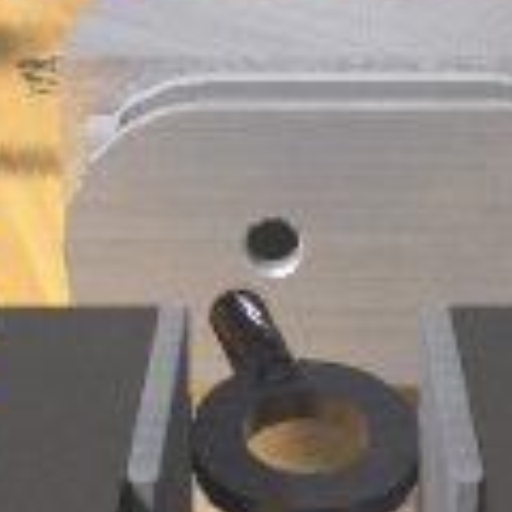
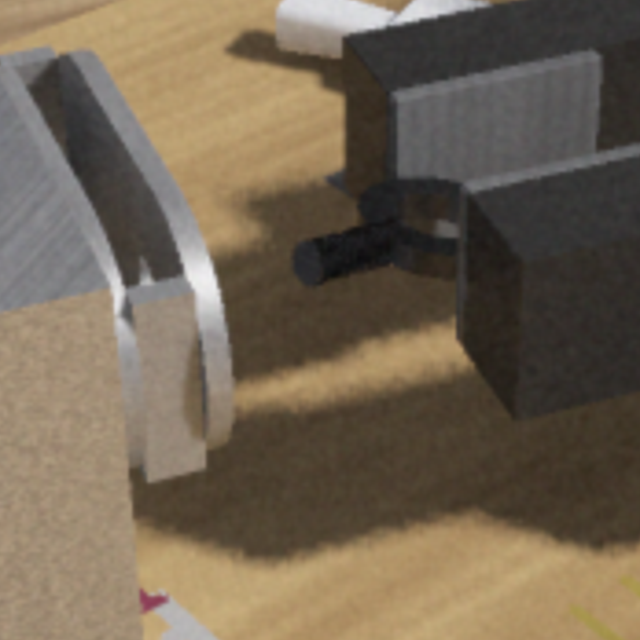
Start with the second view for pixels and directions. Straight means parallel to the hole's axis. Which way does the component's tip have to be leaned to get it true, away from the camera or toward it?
Away

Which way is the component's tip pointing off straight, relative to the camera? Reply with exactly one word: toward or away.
toward

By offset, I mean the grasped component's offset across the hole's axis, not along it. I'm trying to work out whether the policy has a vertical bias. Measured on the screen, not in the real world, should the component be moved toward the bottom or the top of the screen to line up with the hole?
Top

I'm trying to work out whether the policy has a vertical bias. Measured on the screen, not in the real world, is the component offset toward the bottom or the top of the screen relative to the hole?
Bottom

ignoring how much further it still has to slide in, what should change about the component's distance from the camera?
make it farther

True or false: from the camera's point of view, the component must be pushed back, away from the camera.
True

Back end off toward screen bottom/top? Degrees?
Toward screen top, 2°
